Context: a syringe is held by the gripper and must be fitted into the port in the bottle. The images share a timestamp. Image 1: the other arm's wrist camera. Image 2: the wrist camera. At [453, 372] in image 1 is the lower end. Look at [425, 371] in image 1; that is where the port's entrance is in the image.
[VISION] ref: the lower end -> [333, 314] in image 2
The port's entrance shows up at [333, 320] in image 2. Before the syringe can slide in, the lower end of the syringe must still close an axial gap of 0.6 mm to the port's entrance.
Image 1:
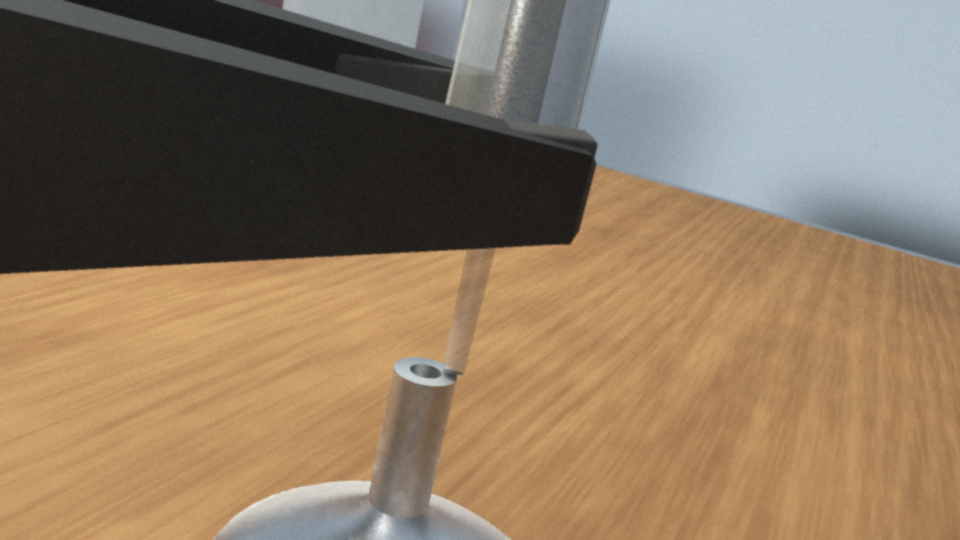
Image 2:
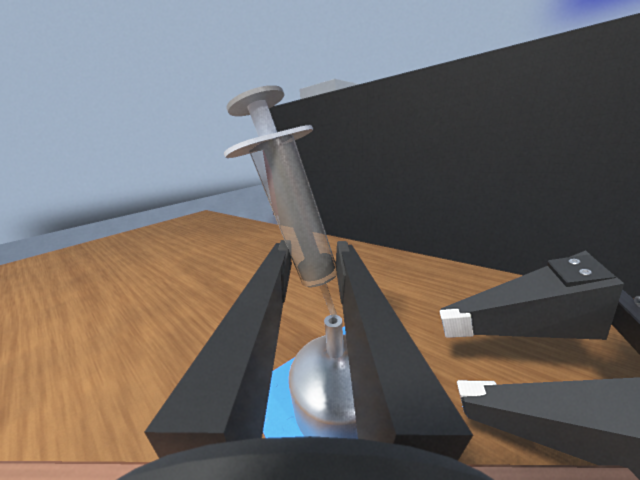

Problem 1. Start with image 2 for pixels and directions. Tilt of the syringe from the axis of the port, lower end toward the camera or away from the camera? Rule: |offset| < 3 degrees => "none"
Toward
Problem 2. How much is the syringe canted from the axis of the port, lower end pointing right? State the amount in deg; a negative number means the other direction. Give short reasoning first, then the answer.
Lower end at [333, 314]
50 mm back along its center line: [302, 227]
If it were straight, that would be at [327, 225]
The difference has a component of 26.2 px left
At about 2.2 px/mm, that's 26.2 / 2.2 = 11.9 mm
Its top leans asin(11.9 / 50) = 14° that way, so its lower end points right
=> 14
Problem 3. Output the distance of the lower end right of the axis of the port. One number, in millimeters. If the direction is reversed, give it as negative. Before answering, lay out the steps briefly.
Lower end at [333, 314], port at [333, 320]
Gap along the axis ≈ 0.6 mm
Pushed straight in, it lands at [333, 315]
Its miss has a component of 1.2 px right
Scale that way ≈ 1.91 px/mm
Offset = 1.2 / 1.91 = 0.6 mm
=> 0.6
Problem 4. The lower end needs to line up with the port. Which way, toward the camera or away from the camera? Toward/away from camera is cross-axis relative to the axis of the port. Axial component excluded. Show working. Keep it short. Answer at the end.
Image 2: lower end at [333, 314], port at [333, 320]
Image 1: lower end at [453, 372], port at [425, 371]
Let g be the gap along the axis, d the offset away from image 2's camera, and s the offset to the right in image 2
s ≈ 0.6 mm
In image 2 it looks 3.0 mm out along the axis: 0.75 g + 0.67 d = 3.0
In image 1 it looks 3.9 mm across the axis (right is positive): 0.97 d + 0.26 s = 3.9
Solving: g = 0.6 mm, d = 3.9 mm
=> Toward
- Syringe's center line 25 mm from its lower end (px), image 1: [491, 203]
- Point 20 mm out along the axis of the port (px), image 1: [453, 241]
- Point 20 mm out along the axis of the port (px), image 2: [330, 288]
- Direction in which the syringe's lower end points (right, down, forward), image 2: [0.32, 0.90, 0.31]
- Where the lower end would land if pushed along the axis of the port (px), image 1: [452, 375]
